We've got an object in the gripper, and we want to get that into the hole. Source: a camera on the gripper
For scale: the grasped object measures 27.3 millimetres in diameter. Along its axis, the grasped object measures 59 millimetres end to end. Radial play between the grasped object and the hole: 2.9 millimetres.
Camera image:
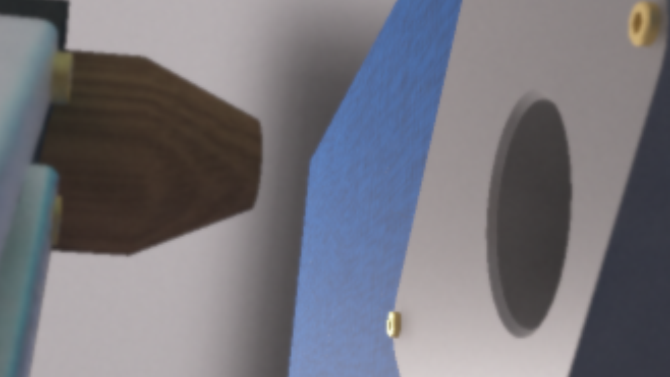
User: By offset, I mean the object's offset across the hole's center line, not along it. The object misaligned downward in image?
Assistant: No
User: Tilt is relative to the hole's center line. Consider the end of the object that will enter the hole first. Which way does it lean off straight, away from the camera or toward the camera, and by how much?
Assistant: Away from the camera, 4°
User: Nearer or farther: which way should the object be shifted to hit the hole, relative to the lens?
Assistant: Farther
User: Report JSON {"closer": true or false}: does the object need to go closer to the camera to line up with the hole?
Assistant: {"closer": false}
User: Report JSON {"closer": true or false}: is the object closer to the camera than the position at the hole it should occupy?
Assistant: {"closer": true}
